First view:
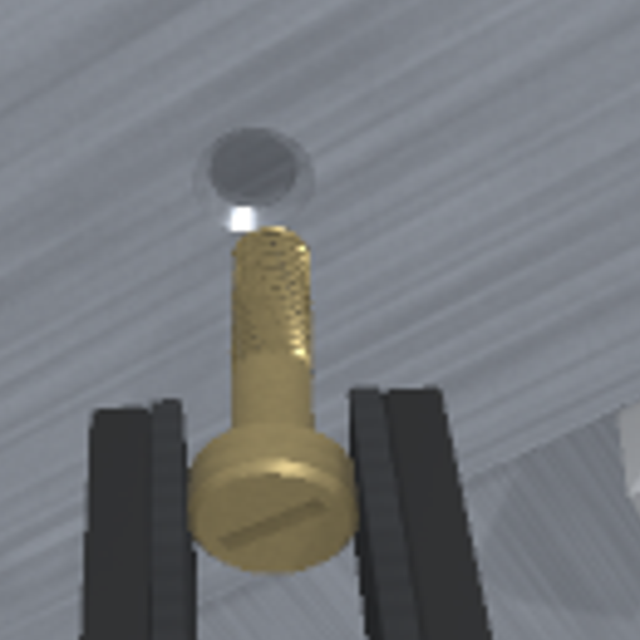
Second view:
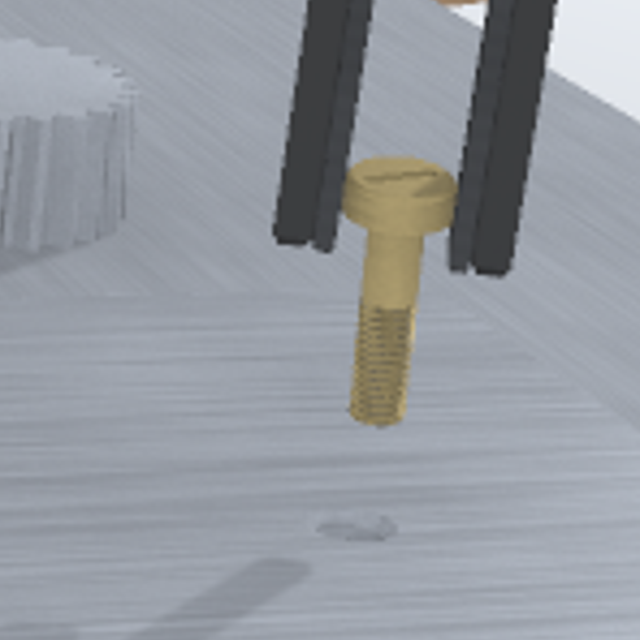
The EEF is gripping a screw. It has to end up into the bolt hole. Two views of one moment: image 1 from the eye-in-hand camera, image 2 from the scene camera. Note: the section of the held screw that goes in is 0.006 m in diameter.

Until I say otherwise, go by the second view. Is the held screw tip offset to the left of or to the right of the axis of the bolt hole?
Right
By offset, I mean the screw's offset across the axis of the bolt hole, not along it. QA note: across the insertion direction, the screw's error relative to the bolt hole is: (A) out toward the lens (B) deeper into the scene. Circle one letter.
B
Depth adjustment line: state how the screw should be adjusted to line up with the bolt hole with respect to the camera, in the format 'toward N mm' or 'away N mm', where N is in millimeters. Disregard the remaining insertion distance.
toward 1.0 mm
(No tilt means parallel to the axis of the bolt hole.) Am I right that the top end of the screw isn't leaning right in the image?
Yes
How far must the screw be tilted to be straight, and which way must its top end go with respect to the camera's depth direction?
8 degrees, top end away from the camera
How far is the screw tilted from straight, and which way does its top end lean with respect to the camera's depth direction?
8 degrees, top end toward the camera
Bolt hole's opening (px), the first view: (253, 181)
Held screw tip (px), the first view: (271, 254)
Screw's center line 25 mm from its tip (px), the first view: (272, 501)
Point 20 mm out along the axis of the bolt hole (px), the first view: (260, 326)
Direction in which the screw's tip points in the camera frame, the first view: [0.06, -0.69, 0.72]
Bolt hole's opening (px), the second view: (350, 523)
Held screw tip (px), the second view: (376, 414)
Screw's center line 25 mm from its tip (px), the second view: (399, 195)
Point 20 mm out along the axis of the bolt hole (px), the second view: (376, 344)
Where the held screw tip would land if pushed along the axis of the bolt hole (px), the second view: (361, 522)
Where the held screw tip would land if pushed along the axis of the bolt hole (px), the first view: (266, 170)
